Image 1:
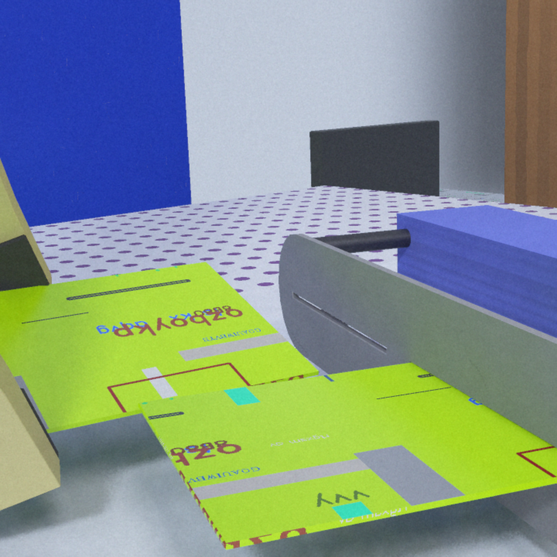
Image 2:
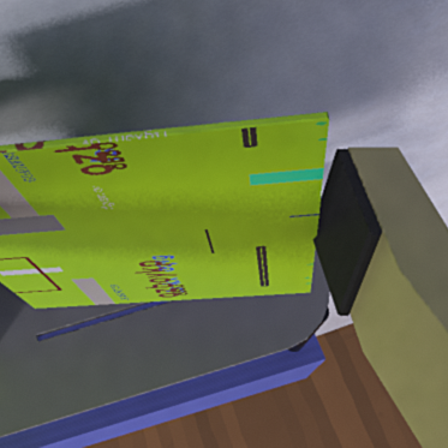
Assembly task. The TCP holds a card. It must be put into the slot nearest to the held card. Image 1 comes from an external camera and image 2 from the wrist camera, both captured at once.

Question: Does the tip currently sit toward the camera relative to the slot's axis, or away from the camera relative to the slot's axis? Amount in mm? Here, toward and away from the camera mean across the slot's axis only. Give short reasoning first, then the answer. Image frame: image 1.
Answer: Image 1: tip at (257, 312), slot at (333, 319)
Image 2: tip at (167, 298), slot at (157, 301)
Let g be the gap along the axis, d the offset away from image 1's camera, and s the offset downward in image 1
s ≈ -3.7 mm
In image 1 it looks 16.3 mm out along the axis: 0.93 g + 0.36 d = 16.3
In image 2 it looks 1.9 mm across the axis (right is positive): 0.76 d - 0.65 s = 1.9
Solving: g = 17.8 mm, d = -0.7 mm
Final answer: Toward, 0.7 mm

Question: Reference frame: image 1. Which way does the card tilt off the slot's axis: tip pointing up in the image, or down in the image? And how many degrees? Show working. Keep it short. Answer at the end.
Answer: Tip at (257, 312)
50 mm back along its center line: (28, 352)
If it were straight, that would be at (21, 341)
The difference has a component of 12.3 px down in the image
At about 5.05 px/mm, that's 12.3 / 5.05 = 2.4 mm
Its tail end leans asin(2.4 / 50) = 3° that way, so its tip points up in the image
Final answer: Up, 3°

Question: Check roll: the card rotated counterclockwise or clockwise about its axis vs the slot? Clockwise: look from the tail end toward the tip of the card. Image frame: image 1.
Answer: Clockwise

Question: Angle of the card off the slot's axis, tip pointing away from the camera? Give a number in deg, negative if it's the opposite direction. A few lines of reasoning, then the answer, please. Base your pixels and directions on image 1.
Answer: If it were straight, the card would be seen about 73° from end-on
It's seen about 65° from end-on
Its tail end leans 73 - 65 = 8° toward the camera, so its tip points away from the camera
Final answer: +8
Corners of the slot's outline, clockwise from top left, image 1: (293, 293), (383, 346), (383, 352), (294, 298)
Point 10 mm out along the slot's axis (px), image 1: (291, 325)
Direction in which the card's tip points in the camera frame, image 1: [0.88, -0.14, 0.45]
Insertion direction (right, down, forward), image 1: [0.94, -0.10, 0.31]
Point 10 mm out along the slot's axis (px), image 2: (158, 290)
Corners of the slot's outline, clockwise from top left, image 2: (41, 333), (269, 265), (272, 270), (43, 339)
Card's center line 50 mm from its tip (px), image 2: (127, 229)
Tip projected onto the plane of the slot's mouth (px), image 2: (164, 318)
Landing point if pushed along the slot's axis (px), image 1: (332, 303)
